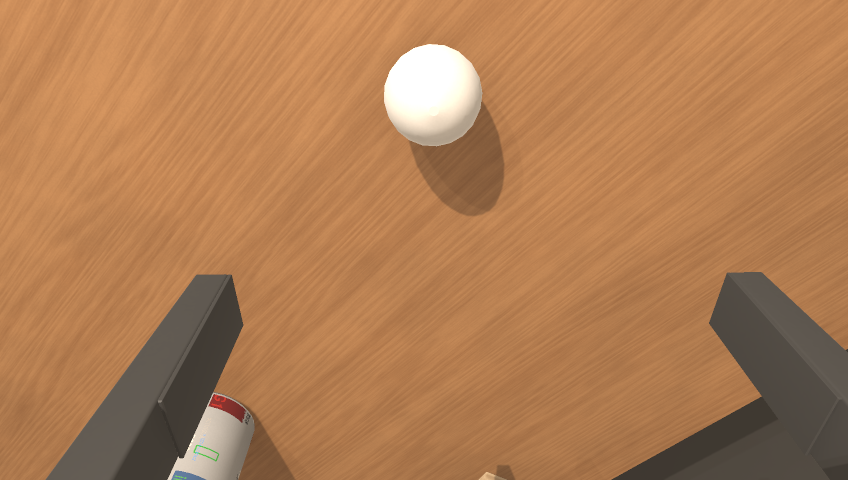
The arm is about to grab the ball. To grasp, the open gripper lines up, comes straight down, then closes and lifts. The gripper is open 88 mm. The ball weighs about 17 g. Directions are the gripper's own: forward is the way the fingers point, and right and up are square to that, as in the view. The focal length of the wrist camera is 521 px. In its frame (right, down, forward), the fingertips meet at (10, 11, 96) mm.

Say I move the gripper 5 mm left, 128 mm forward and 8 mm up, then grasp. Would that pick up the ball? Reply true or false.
true

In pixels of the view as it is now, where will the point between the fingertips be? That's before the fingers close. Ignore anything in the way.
(434, 81)

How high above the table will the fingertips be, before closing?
18 mm
